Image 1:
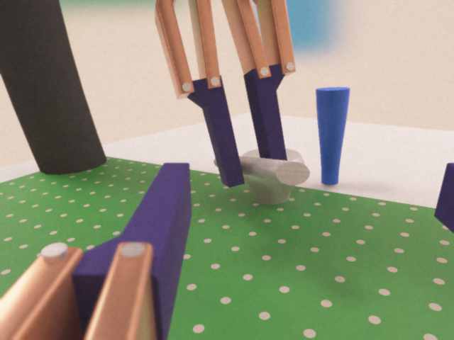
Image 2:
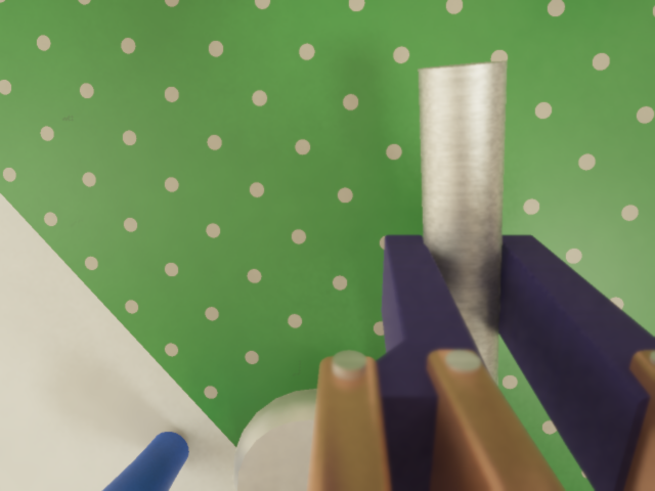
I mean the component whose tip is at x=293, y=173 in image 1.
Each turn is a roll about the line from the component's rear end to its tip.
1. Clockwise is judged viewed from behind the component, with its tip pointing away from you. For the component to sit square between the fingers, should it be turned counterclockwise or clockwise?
Clockwise
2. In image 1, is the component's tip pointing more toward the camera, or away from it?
Toward
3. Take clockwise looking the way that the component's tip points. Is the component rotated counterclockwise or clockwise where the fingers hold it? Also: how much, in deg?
Counterclockwise, 16°
